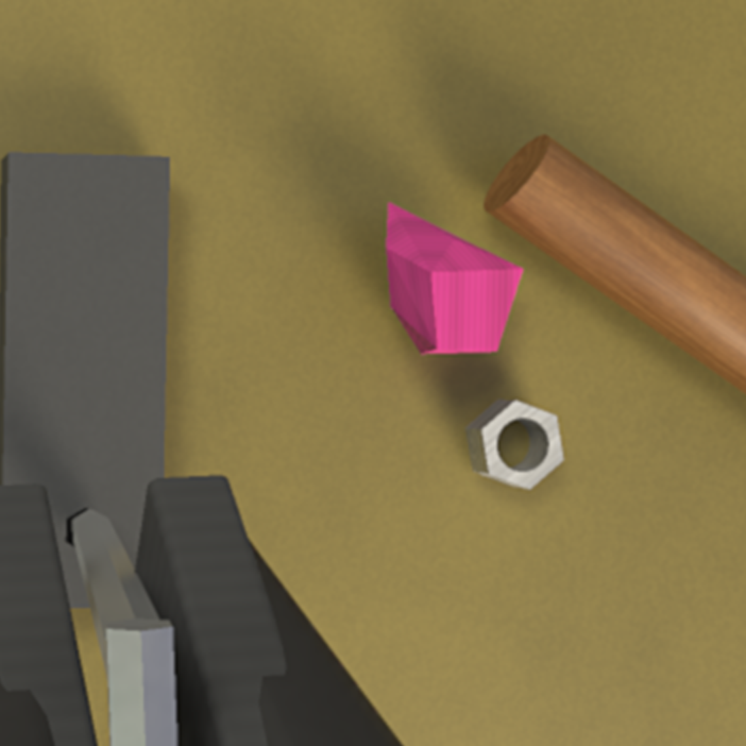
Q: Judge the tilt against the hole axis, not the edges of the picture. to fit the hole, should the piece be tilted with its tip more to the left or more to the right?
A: left
